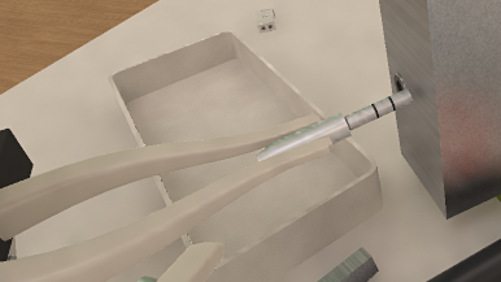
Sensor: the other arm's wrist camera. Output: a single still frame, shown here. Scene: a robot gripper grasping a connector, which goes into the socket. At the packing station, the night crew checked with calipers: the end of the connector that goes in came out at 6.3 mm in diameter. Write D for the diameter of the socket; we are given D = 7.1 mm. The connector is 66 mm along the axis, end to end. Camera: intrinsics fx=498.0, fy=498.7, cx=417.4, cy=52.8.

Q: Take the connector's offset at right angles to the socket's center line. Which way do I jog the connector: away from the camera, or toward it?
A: away
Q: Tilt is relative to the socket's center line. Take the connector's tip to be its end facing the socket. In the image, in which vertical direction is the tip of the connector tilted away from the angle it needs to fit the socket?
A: Up
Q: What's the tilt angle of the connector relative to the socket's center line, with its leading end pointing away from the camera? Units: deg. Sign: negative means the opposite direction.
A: -3
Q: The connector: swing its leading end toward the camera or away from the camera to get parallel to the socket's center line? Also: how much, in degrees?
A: away, 3°
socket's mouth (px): [399, 88]
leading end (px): [411, 94]
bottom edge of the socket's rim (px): [402, 95]
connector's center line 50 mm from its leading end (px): [298, 145]
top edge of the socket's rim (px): [397, 80]
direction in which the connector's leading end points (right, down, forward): [0.88, -0.38, 0.29]
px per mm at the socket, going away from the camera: 0.6
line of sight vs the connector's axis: 76°
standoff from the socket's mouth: 0.3 mm
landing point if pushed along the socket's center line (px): [412, 94]
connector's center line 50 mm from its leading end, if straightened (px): [295, 136]
